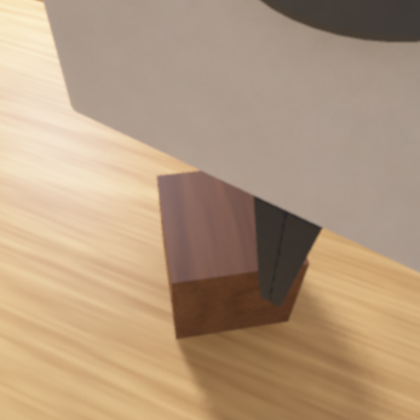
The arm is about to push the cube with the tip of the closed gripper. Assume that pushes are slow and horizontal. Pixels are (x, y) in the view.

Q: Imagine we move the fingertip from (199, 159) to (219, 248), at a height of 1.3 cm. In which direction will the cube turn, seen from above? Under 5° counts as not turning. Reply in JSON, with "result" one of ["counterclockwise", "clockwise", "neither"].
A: {"result": "neither"}
